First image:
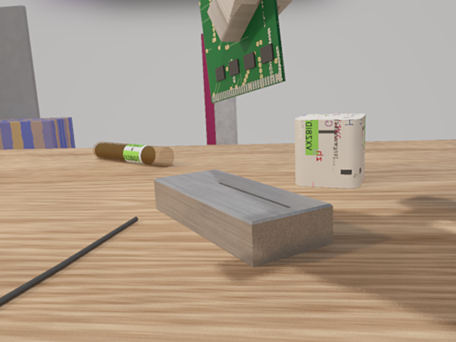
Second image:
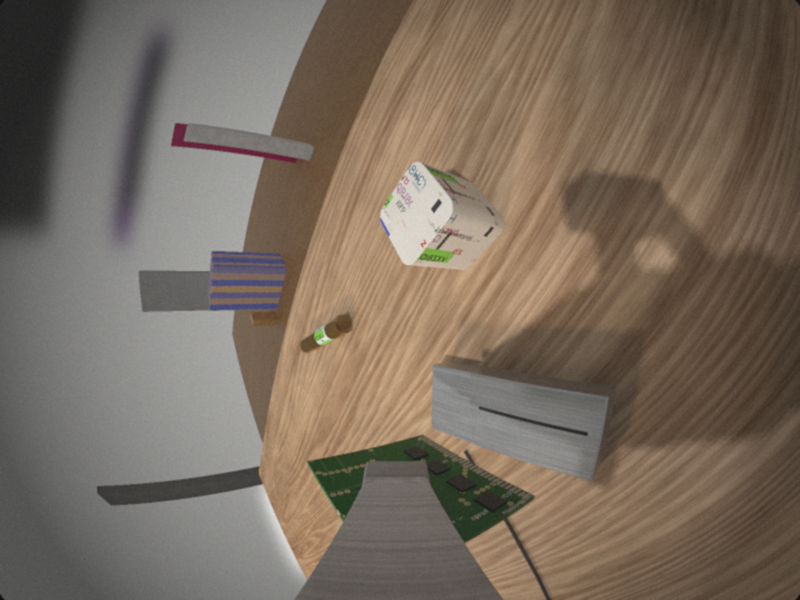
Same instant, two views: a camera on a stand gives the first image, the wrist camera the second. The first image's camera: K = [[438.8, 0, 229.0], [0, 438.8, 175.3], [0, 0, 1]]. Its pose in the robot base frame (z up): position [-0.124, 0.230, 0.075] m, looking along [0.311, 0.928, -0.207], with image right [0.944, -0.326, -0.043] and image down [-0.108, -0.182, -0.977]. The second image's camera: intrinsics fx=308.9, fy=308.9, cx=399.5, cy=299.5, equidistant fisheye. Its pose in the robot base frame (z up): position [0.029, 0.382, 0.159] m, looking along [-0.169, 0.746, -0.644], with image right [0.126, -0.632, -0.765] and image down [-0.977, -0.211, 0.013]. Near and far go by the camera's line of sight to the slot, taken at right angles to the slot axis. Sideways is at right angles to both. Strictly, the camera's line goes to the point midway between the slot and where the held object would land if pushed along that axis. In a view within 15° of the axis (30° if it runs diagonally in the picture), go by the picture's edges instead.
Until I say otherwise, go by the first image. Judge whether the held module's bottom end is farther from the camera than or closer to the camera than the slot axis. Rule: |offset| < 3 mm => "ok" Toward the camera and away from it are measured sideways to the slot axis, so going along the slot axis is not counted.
ok
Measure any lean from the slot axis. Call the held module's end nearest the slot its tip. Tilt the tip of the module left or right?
Left
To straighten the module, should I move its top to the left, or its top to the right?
Top to the right
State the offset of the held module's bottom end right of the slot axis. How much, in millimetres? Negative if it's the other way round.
-1.3
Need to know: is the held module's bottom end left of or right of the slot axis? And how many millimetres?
Left, 1.3 mm
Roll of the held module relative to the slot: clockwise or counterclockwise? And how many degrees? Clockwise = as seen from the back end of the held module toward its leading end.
0°
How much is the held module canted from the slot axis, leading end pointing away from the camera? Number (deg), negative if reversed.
-8
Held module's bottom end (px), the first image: [243, 93]
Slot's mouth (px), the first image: [250, 193]
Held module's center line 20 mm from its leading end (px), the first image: [238, 51]
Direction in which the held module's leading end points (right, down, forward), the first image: [0.12, 0.99, 0.07]
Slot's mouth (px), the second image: [529, 420]
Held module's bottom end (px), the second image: [469, 463]
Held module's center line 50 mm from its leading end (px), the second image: [350, 504]
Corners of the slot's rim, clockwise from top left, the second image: [479, 406], [586, 432], [586, 436], [479, 409]
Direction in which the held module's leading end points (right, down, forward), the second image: [0.86, -0.01, 0.52]
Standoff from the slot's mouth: 50.1 mm
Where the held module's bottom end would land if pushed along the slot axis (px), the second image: [528, 423]
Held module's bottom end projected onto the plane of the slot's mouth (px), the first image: [247, 194]
